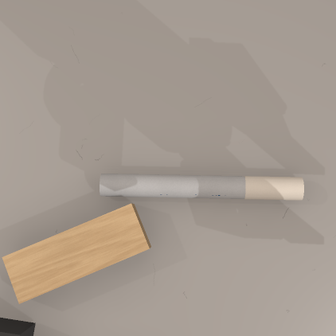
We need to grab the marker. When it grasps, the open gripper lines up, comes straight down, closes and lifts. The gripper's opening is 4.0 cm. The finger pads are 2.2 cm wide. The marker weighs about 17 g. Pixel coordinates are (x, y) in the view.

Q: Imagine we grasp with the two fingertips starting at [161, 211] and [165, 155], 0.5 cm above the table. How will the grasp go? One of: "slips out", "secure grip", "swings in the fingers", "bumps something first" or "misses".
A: secure grip
